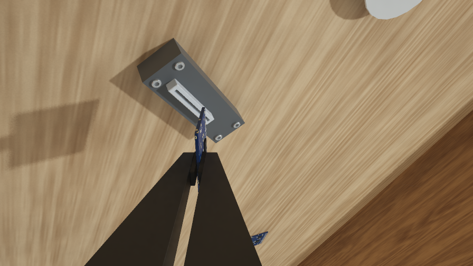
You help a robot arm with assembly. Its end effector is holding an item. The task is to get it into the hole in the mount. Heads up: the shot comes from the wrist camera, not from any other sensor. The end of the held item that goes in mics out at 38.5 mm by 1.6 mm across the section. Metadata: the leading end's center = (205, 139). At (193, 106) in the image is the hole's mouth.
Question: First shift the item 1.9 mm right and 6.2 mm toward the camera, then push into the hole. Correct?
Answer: No. That move goes the wrong way. Tilt the item's back end 15 degrees right and 30 degrees away from the camera, pivoting on its leading end. Twist it 33 degrees counterclockwise, as seen from its back end. Shift the item 1.9 mm right and 6.2 mm away from the camera. Then guide it straight in.
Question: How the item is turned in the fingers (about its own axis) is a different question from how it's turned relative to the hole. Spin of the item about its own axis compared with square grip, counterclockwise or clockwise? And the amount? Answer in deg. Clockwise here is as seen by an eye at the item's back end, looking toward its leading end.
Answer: 0 degrees
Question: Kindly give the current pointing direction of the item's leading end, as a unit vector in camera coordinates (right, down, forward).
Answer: [0.00, -0.42, 0.91]
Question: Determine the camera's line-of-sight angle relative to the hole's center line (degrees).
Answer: 46 degrees
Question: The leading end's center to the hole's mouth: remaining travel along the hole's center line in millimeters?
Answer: 32.7 mm
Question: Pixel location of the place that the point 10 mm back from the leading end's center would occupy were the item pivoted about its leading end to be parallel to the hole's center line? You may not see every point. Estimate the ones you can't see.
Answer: (211, 153)
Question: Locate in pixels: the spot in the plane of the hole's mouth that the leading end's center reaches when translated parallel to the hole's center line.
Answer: (187, 101)
